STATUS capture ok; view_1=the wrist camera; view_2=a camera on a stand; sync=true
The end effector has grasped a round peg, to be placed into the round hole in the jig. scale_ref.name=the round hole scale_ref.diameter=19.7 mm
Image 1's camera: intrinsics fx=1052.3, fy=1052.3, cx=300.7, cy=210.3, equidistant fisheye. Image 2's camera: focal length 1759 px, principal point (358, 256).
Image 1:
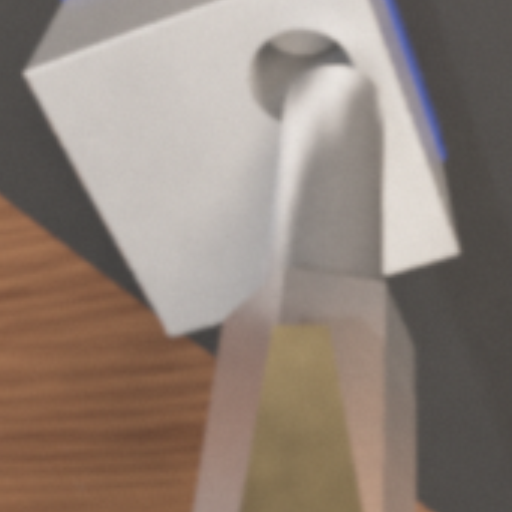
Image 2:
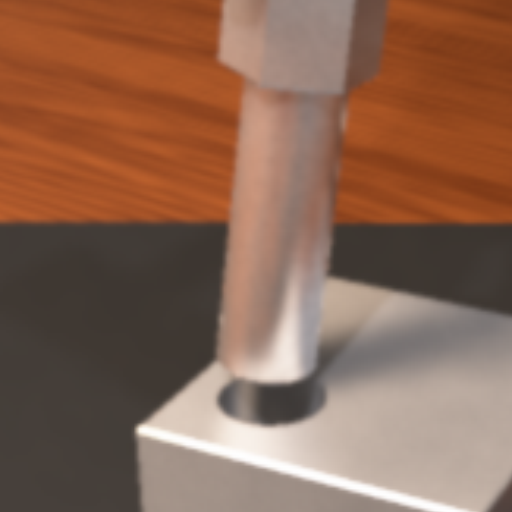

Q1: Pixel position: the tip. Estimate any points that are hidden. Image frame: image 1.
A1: (335, 105)
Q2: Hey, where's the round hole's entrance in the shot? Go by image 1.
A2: (301, 78)
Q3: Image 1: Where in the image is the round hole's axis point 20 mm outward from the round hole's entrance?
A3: (300, 131)
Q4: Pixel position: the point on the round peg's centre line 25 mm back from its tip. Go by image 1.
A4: (329, 193)
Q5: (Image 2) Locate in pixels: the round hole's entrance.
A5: (272, 397)
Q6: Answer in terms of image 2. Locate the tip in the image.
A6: (266, 363)
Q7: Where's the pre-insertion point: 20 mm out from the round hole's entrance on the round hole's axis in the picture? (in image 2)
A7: (268, 297)
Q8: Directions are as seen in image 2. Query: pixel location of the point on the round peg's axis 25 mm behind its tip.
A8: (280, 236)
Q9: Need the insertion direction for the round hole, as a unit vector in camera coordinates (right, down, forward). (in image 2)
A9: [0.01, 0.90, 0.43]
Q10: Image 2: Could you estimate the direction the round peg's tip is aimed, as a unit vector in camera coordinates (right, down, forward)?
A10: [-0.12, 0.91, 0.39]
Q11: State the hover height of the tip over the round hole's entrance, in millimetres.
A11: 3 mm
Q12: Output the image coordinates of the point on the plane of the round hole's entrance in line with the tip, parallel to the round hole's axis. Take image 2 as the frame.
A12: (266, 378)
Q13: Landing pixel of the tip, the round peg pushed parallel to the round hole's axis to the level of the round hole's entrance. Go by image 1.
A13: (334, 97)
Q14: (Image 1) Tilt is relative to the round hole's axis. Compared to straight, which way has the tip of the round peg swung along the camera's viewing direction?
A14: Toward the camera
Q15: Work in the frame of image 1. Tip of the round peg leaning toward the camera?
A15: Yes
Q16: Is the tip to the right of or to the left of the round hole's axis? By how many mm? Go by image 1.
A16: Right, 6 mm
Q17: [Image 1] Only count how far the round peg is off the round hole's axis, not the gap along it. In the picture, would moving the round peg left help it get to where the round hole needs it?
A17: Yes
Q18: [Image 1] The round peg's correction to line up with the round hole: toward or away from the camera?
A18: Toward
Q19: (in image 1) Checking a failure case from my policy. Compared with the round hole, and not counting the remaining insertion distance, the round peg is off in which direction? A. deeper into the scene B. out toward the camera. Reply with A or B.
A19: A
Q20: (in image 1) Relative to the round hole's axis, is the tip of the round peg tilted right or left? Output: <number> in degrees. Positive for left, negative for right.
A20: -3
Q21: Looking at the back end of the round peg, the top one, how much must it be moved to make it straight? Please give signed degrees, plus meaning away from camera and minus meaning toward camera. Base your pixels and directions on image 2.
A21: -2°
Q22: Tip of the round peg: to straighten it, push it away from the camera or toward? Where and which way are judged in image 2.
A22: Away
